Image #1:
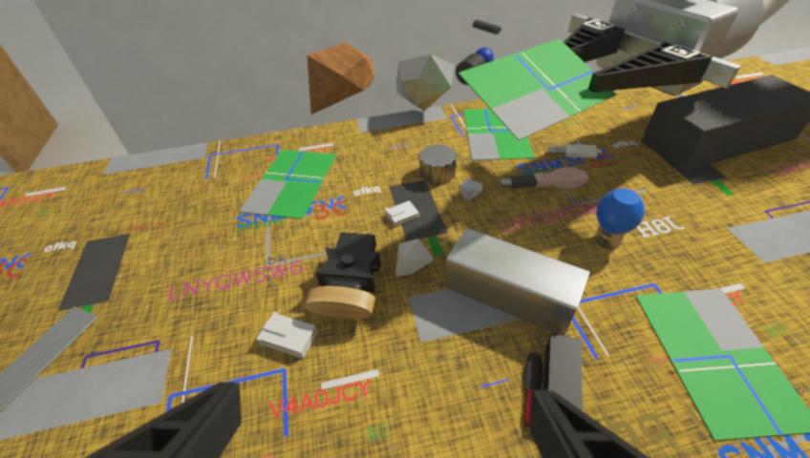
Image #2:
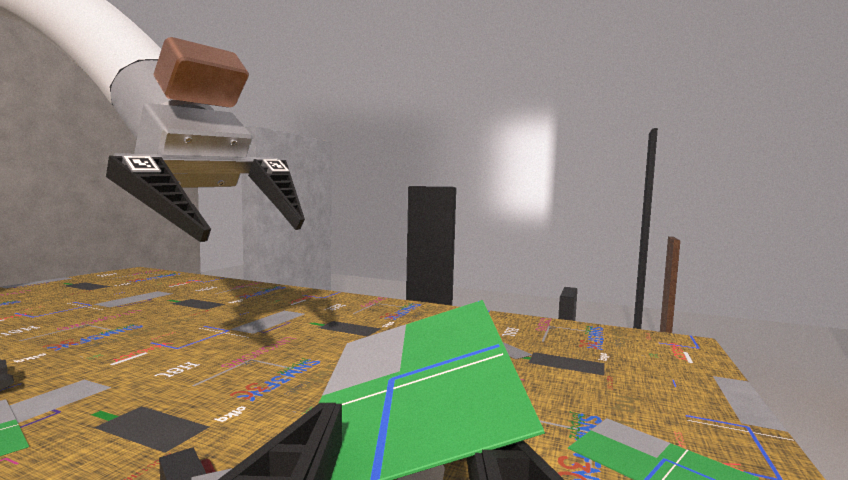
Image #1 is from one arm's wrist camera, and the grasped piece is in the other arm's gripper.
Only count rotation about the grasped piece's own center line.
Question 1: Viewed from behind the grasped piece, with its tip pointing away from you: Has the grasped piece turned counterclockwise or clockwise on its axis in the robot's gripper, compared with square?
counterclockwise

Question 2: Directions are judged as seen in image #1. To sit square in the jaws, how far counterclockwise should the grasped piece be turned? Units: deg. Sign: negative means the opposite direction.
20

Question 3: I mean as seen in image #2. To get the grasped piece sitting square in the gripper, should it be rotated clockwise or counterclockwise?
clockwise

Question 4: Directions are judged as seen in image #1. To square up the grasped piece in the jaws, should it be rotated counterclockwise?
yes
